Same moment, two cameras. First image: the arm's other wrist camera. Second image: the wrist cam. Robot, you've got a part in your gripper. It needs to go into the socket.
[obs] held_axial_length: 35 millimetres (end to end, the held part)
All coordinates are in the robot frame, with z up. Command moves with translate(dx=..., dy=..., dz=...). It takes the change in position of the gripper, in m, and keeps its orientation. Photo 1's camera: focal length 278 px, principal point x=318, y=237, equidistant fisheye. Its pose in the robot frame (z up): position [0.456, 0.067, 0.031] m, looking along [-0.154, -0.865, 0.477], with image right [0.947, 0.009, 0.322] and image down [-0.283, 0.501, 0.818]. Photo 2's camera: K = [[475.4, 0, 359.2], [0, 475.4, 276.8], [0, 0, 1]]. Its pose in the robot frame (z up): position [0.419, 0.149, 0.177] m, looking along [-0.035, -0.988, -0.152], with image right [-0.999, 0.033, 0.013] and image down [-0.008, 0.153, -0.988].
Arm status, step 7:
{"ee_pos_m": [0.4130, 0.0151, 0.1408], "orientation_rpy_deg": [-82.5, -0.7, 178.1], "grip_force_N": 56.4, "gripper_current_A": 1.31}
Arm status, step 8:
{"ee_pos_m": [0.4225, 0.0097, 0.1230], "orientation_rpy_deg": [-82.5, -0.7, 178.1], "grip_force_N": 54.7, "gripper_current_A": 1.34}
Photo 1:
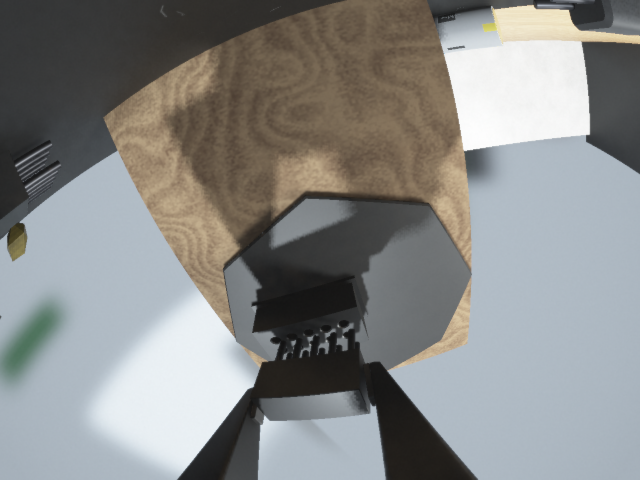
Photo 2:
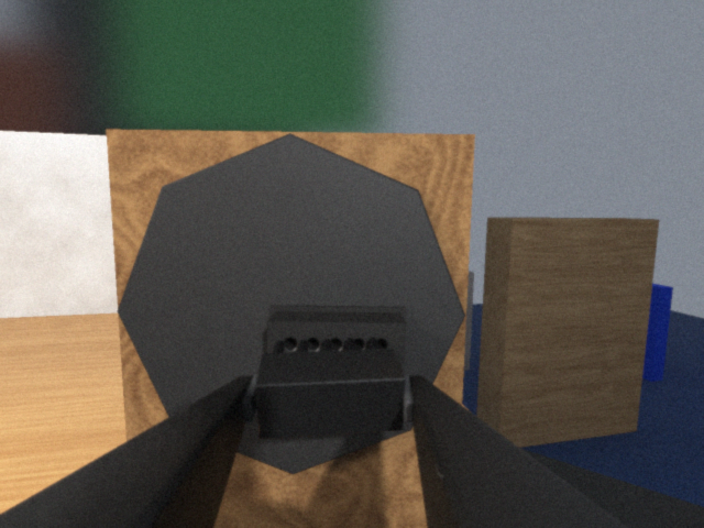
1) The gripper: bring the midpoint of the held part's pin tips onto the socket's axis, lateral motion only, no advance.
translate(dx=-0.0030, dy=0.0001, dz=-0.0018)
